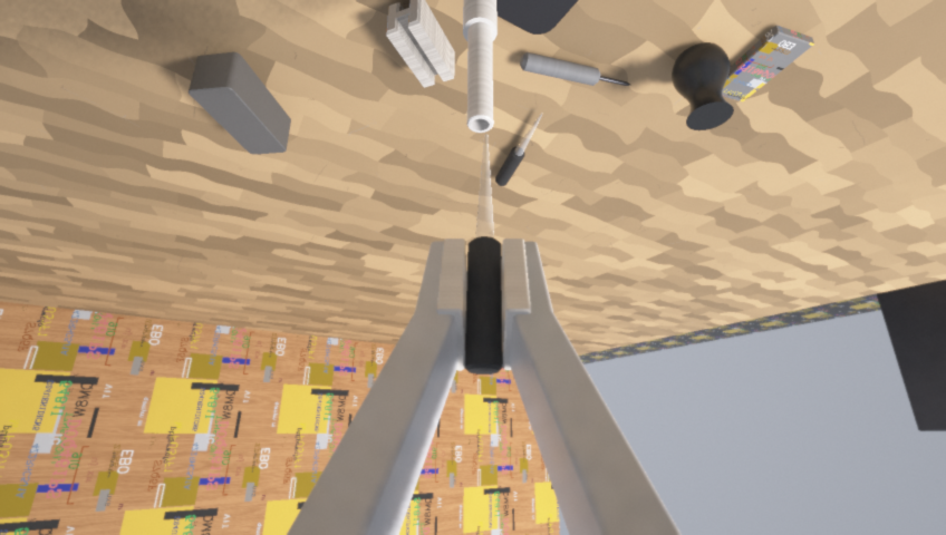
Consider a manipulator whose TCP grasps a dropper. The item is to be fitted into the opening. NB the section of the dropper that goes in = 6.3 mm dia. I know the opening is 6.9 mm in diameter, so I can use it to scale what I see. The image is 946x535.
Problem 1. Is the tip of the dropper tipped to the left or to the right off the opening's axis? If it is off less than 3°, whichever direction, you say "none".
none

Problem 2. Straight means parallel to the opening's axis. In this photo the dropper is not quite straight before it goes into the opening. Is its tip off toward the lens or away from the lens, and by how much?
Away from the lens, 4°

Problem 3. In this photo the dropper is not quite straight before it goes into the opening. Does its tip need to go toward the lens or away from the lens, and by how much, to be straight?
Toward the lens, 4°

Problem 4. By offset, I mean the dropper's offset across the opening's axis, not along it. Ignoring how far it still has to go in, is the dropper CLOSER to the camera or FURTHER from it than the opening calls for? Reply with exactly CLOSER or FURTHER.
CLOSER

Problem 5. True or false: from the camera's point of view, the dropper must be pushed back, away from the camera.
True
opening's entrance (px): (480, 124)
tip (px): (486, 134)
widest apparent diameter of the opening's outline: 19 px
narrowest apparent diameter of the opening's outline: 12 px
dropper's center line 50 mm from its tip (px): (484, 260)
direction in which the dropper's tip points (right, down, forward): [0.01, -0.91, 0.41]
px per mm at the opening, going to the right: 2.7
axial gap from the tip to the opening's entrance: 6.2 mm
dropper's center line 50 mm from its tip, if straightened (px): (486, 264)
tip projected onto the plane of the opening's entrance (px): (485, 120)
